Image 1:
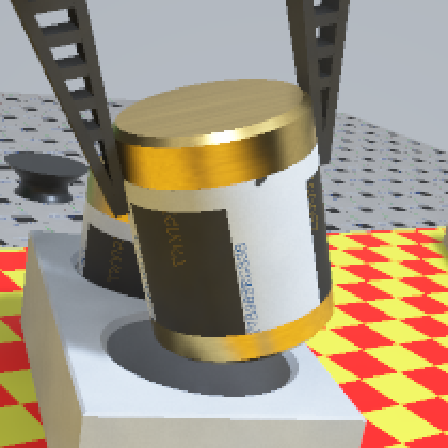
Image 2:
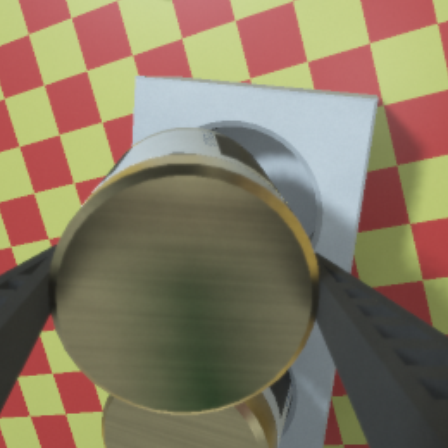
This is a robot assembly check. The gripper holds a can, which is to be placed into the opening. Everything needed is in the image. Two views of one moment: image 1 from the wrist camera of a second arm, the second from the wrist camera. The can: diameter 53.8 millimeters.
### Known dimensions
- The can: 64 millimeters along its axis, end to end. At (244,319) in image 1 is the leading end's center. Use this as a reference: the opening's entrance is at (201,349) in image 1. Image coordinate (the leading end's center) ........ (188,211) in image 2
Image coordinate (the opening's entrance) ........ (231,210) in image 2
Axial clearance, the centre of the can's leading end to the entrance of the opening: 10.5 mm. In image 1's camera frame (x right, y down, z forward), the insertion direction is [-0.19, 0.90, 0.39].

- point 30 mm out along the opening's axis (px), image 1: (217,254)
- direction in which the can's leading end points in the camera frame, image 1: [0.12, 0.86, 0.50]
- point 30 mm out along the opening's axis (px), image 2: (203,236)
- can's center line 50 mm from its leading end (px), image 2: (185,272)
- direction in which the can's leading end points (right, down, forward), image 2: [-0.03, -0.23, 0.97]
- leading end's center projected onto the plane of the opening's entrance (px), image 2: (198,203)
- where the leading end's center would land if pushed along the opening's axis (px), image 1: (238,352)
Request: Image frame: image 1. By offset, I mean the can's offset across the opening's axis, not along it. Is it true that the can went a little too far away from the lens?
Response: Yes
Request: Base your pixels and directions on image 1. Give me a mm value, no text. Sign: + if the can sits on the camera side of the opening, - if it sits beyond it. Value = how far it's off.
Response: -3.4
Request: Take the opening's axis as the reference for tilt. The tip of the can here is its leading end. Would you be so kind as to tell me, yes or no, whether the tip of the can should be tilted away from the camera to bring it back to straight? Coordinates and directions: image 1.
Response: No
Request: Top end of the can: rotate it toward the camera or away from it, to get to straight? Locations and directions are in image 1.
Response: Away
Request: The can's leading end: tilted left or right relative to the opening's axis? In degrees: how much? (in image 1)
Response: right, 18 degrees
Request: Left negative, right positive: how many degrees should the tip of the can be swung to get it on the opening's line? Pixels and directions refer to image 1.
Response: -18°
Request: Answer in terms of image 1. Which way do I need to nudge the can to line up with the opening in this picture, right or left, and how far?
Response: Left, 11.0 mm
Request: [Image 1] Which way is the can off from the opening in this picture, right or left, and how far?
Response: Right, 11.0 mm
